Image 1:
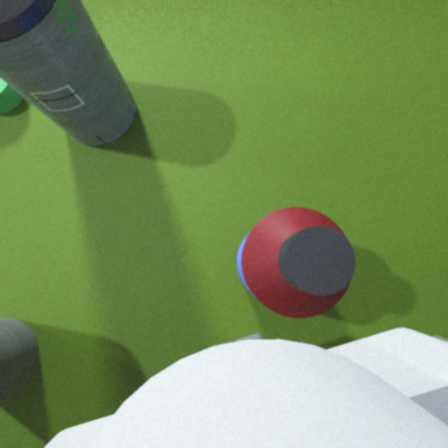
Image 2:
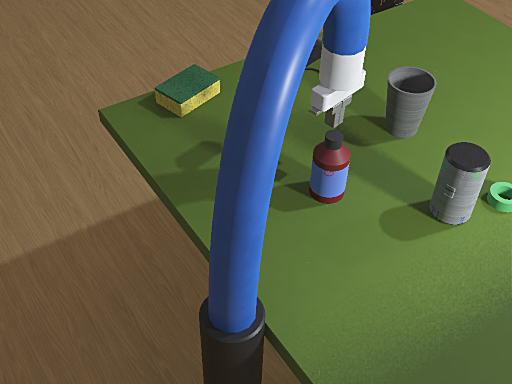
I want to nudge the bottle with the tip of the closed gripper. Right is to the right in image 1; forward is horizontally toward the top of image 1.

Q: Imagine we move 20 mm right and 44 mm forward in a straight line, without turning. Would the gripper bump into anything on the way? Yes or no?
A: Yes
